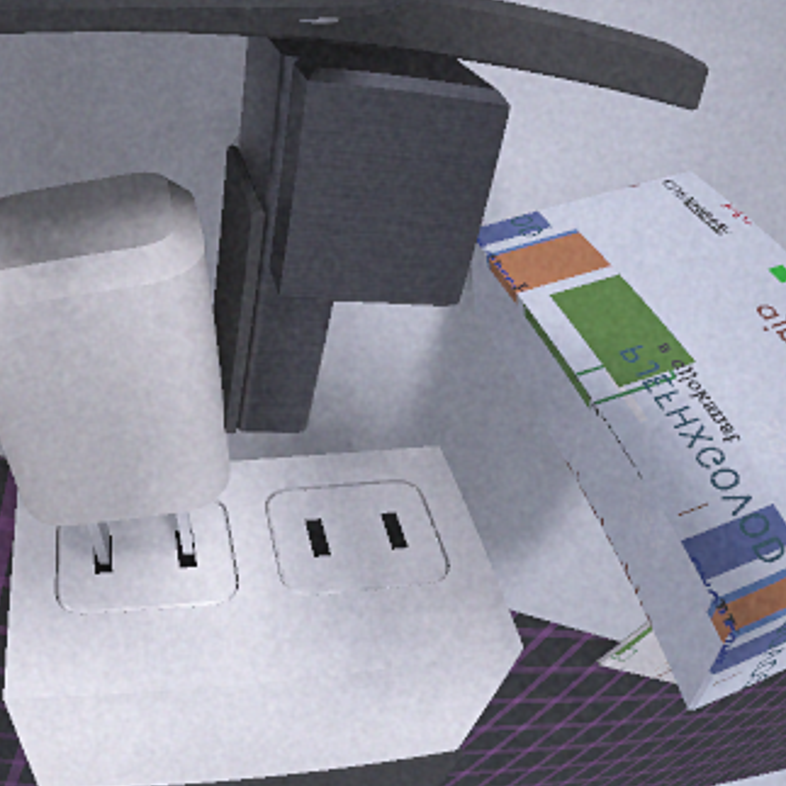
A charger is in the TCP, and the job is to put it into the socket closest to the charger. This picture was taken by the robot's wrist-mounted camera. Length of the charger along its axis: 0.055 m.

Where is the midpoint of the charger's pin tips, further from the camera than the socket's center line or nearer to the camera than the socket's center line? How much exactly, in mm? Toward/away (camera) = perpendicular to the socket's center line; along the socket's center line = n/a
further, 0.7 mm
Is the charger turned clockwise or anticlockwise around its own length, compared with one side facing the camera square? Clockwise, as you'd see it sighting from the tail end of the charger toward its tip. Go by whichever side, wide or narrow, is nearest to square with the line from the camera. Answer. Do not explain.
clockwise
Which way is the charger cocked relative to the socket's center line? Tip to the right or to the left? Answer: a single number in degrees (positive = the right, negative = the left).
6.1
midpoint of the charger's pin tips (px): (145, 544)
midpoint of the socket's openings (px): (144, 551)
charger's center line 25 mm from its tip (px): (117, 423)
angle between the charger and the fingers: 10.4 degrees
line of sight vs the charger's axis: 40.0 degrees
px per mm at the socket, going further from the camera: 5.1
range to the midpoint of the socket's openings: 11.9 cm
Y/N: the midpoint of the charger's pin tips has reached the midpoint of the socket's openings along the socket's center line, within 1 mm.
yes
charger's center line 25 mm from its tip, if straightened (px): (138, 420)
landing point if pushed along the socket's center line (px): (146, 547)
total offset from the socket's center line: 0.7 mm
